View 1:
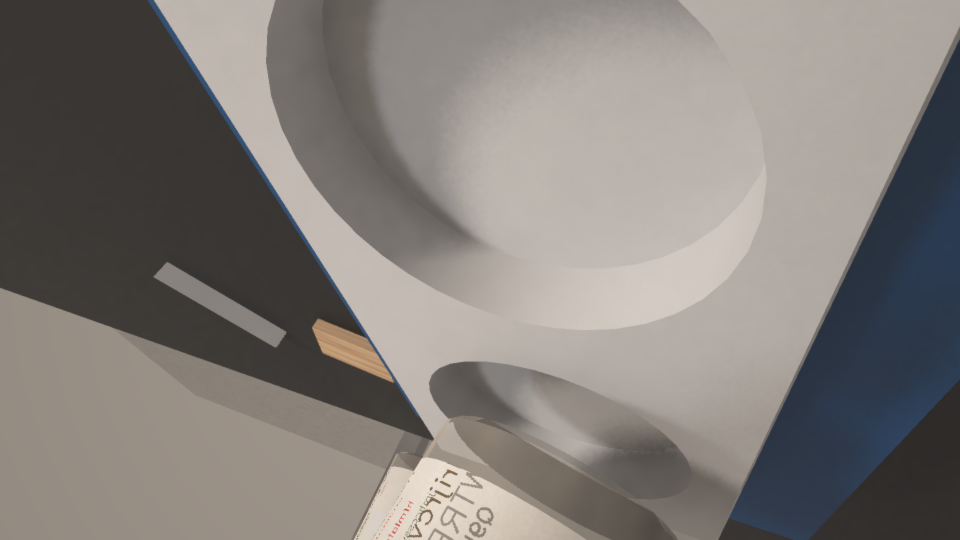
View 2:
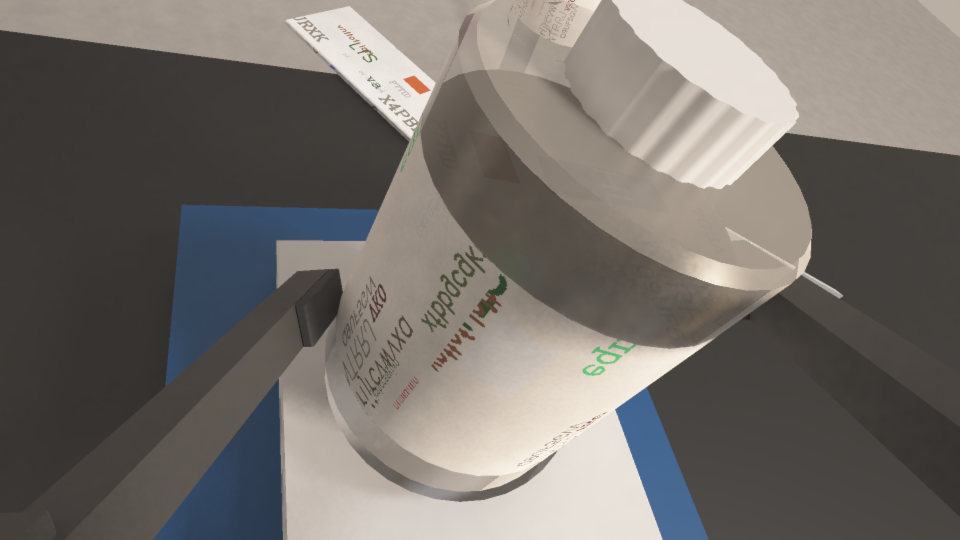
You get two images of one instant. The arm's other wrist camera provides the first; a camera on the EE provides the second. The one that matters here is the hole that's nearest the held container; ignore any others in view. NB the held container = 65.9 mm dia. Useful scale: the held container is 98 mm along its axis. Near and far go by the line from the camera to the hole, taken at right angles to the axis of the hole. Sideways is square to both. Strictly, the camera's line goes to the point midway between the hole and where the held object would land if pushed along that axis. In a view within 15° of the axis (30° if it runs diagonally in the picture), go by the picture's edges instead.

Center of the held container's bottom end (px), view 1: [557, 486]
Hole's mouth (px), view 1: [550, 436]
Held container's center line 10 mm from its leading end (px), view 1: [539, 523]
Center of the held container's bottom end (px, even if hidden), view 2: [448, 366]
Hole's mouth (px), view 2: [455, 367]
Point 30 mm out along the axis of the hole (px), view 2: [486, 316]
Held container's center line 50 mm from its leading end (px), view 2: [541, 250]
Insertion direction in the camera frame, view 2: [-0.29, 0.57, 0.77]
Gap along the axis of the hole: 14 mm
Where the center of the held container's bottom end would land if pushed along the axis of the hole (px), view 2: [436, 387]
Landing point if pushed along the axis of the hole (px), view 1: [573, 435]
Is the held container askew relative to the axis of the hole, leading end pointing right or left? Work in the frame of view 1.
Right
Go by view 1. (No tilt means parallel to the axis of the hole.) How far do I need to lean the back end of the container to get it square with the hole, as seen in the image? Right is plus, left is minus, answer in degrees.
8°
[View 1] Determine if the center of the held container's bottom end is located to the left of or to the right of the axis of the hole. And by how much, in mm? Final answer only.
Right, 6 mm
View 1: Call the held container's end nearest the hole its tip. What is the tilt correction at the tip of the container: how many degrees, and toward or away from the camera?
4° away from the camera
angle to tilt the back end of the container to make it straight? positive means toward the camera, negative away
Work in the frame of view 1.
+4°
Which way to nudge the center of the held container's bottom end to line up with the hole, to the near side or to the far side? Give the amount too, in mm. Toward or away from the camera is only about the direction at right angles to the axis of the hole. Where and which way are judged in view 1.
Far side, 7 mm
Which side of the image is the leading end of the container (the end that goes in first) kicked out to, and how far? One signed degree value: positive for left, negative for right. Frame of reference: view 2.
6°
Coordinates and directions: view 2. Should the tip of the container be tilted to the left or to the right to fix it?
The tip should be tilted to the right.
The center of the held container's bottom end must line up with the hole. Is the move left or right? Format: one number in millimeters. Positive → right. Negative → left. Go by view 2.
2
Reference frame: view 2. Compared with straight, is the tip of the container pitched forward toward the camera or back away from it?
The tip is pitched forward toward the camera.
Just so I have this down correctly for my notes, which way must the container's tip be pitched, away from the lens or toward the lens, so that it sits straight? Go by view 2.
Away
